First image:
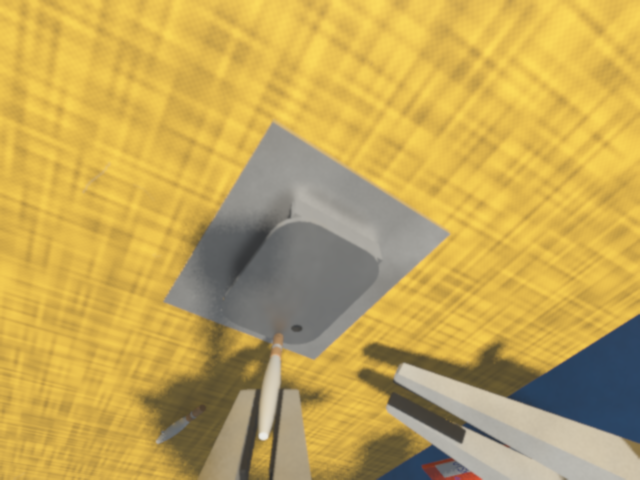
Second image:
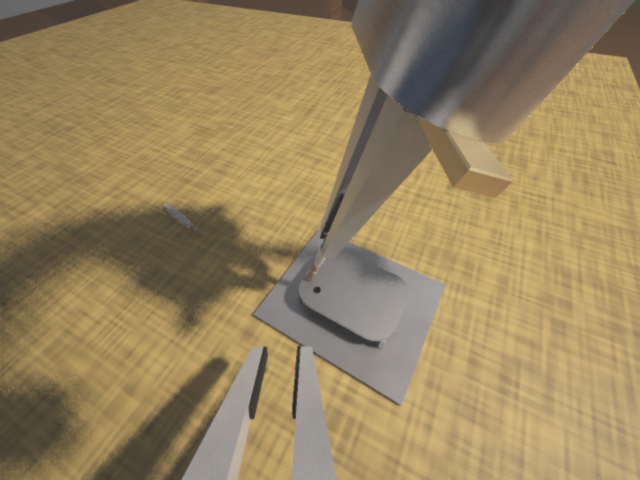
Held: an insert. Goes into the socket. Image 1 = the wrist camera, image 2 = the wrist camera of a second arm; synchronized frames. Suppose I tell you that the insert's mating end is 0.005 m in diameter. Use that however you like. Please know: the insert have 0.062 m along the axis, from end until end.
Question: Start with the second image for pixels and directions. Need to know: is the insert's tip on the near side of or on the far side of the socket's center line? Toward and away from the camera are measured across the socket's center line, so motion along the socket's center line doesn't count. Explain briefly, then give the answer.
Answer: The second image: tip at (309, 277), socket at (317, 289)
The first image: tip at (278, 337), socket at (296, 328)
Let g be the gap along the axis, d the offset away from the second image's camera, and s the offset to the right in the second image
s ≈ -4.5 mm
In the second image it looks 8.8 mm out along the axis: 0.47 g + 0.88 d + 0.02 s = 8.8
In the first image it looks 4.4 mm out along the axis: 0.77 g + 0.05 d - 0.64 s = 4.4
Solving: g = 1.4 mm, d = 9.4 mm
Answer: far side

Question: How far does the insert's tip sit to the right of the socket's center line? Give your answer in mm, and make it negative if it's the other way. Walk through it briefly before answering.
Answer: Tip at (309, 277), socket at (317, 289)
Gap along the axis ≈ 1.4 mm
Pushed straight in, it lands at (309, 278)
Its miss has a component of 6.3 px left
Scale that way ≈ 1.41 px/mm
Offset = 6.3 / 1.41 = 4.5 mm
Answer: -4.5

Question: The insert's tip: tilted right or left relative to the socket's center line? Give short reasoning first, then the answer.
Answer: Tip at (309, 277)
20 mm back along its center line: (318, 262)
If it were straight, that would be at (308, 262)
The difference has a component of 9.8 px right
At about 1.51 px/mm, that's 9.8 / 1.51 = 6.5 mm
Its rear end leans asin(6.5 / 20) = 19° that way, so its tip points left
Answer: left
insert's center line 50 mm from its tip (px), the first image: (267, 411)
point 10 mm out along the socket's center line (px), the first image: (296, 345)
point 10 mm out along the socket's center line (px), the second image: (316, 282)
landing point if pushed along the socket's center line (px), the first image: (278, 335)
